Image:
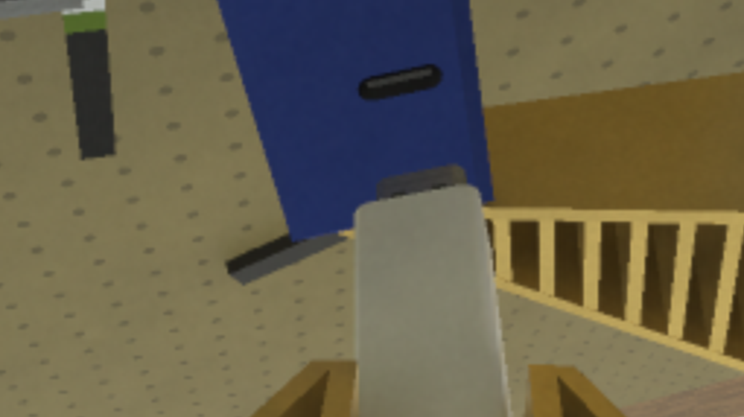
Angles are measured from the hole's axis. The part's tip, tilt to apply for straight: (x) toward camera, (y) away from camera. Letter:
x
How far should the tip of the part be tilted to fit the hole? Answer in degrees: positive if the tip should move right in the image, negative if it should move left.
-5°
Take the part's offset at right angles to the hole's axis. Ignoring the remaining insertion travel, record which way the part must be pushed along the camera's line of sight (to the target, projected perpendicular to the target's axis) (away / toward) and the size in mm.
Away, 1 mm
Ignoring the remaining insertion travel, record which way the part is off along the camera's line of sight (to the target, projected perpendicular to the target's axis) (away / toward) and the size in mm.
Toward, 1 mm
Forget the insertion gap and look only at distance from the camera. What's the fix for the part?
Move it away from the camera.
